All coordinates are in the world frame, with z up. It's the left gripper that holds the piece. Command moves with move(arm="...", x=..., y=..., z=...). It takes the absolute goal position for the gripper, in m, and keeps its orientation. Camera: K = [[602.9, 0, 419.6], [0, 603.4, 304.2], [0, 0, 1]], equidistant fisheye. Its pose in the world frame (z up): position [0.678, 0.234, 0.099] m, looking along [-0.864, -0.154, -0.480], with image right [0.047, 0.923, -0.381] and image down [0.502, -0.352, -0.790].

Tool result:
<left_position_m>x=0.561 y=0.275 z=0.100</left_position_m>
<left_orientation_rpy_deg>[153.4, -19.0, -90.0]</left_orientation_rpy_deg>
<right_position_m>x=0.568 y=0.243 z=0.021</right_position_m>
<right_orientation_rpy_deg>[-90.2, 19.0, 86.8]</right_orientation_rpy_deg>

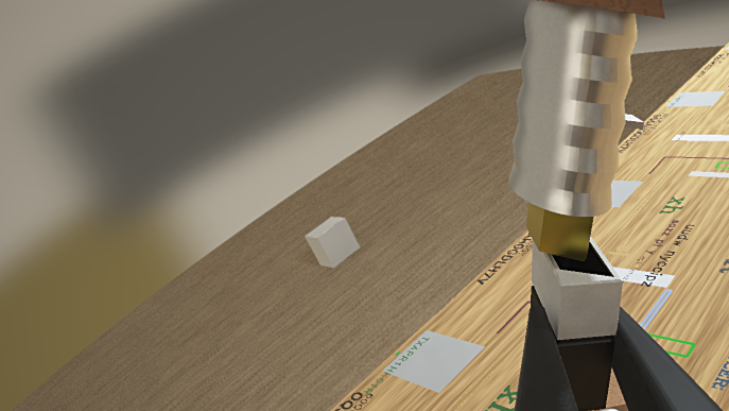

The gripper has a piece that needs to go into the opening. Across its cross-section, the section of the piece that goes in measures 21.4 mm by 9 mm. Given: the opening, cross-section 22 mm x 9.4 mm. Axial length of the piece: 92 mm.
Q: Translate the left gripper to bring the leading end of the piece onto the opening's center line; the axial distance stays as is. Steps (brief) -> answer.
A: Now at x=0.561 y=0.275 z=0.100
Move by x=0.006 y=0.003 z=-0.001
x: 0.561 + 0.006 = 0.567
y: 0.275 + 0.003 = 0.278
z: 0.100 - 0.001 = 0.099
=> move(arm="left", x=0.567, y=0.278, z=0.099)
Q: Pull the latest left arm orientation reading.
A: [153.4, -19.0, -90.0]
